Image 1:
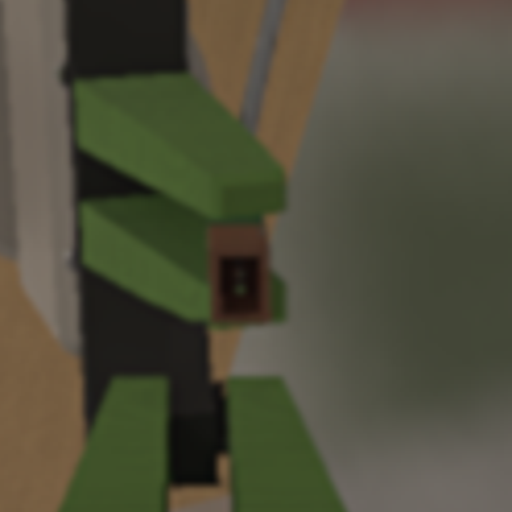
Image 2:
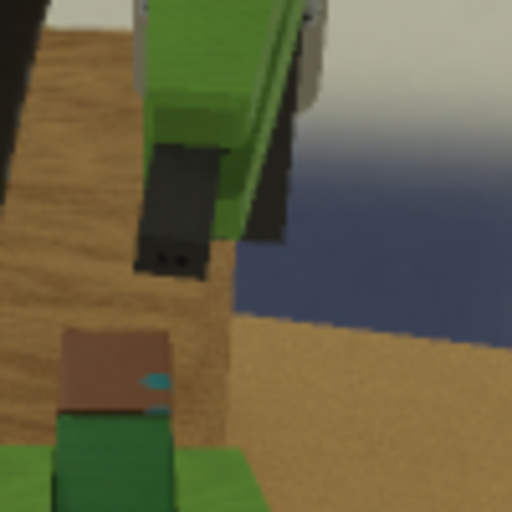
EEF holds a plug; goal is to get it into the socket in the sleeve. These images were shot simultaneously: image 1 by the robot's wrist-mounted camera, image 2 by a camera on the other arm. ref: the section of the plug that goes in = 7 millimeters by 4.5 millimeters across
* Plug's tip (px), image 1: (191, 346)
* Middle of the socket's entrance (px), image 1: (240, 285)
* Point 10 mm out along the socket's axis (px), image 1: (243, 309)
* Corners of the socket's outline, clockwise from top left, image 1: (219, 256), (260, 255), (261, 314), (220, 315)
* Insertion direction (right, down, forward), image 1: [0.06, -0.27, 0.96]
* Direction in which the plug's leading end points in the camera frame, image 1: [0.05, -0.37, 0.93]
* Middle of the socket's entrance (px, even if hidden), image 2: (115, 360)
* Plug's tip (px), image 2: (171, 260)
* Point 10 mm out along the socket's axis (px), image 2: (116, 293)
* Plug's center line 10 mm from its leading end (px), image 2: (180, 200)
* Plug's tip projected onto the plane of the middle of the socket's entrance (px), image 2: (172, 310)
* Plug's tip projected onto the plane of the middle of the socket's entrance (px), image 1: (191, 326)
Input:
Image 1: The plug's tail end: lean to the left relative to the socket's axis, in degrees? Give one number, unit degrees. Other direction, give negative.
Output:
0
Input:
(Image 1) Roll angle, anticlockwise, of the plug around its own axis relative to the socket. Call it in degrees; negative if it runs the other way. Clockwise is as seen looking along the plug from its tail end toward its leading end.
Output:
3
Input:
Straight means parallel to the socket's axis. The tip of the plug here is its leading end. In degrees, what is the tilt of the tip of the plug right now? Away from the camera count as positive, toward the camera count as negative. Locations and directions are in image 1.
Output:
-6°
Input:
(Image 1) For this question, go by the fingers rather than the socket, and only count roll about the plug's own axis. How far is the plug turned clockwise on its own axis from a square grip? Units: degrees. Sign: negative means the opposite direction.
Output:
-3
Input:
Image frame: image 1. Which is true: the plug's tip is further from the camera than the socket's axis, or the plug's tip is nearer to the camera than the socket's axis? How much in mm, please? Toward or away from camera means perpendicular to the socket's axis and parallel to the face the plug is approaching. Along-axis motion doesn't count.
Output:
5.1 mm further
